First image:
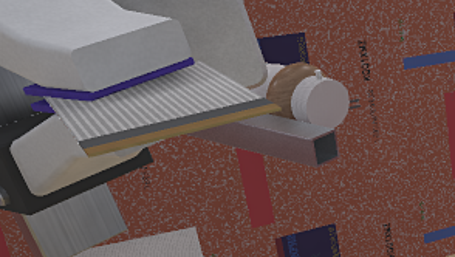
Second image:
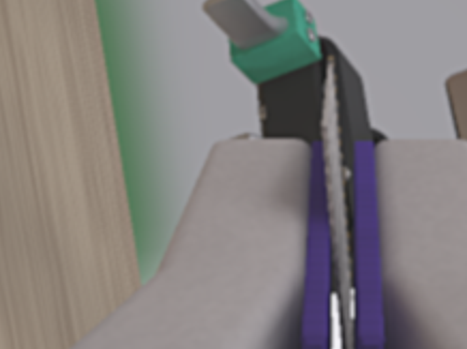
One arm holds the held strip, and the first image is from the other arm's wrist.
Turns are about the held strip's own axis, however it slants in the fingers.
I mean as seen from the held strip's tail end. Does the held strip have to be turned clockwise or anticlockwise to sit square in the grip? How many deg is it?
clockwise, 4.6°

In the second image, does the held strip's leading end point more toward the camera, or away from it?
away

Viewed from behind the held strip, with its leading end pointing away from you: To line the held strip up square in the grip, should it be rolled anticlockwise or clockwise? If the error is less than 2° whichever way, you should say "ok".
clockwise
